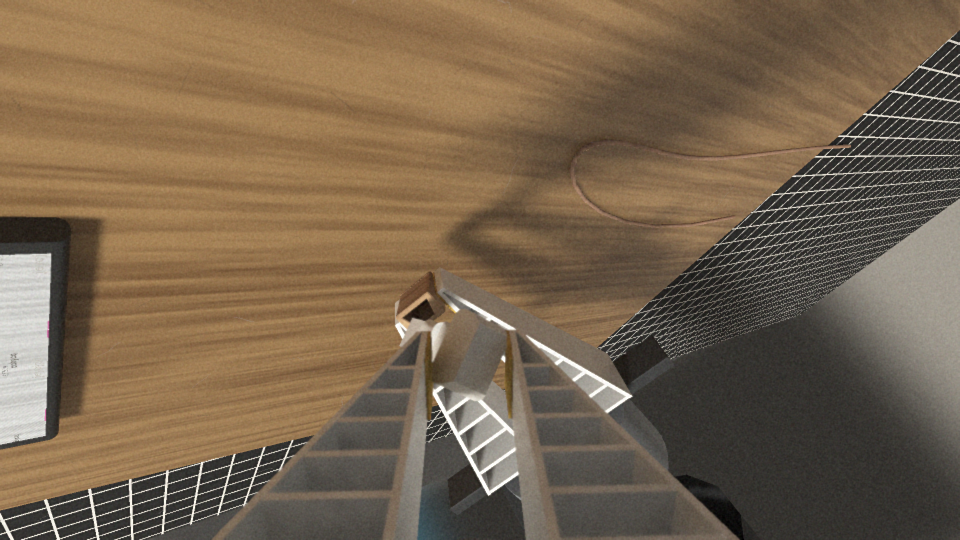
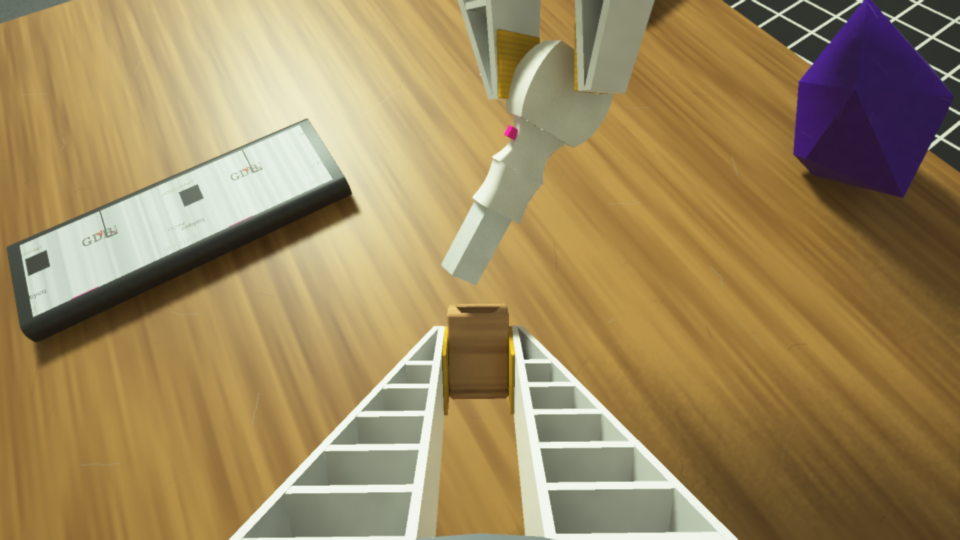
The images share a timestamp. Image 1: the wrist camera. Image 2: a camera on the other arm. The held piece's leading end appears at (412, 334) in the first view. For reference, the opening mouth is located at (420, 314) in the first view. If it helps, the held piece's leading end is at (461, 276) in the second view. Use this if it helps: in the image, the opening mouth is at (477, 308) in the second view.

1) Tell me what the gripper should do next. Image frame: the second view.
Swing the held piece's back end 29° left, pivoting on its tip. Turn it 19° clockwise, as seen from its back end. Shift the held piece 4.3 mm right and 1.2 mm farther from the camera. Then slide it straight in.
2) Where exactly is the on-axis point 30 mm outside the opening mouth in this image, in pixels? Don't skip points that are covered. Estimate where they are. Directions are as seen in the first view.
(415, 353)
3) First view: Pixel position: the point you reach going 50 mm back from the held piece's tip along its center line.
(465, 353)
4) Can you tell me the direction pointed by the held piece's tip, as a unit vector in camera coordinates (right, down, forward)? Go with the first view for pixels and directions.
[-0.40, 0.00, 0.91]
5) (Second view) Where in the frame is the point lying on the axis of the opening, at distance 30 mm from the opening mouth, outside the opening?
(476, 196)
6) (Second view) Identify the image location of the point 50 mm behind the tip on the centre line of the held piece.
(555, 101)
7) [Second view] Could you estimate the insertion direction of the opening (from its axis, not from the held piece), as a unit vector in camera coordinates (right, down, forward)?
[0.01, 0.98, 0.22]
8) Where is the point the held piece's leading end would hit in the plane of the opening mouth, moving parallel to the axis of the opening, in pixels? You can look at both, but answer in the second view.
(461, 310)
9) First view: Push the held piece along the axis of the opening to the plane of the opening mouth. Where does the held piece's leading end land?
(414, 324)
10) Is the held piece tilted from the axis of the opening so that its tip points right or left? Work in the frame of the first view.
Left
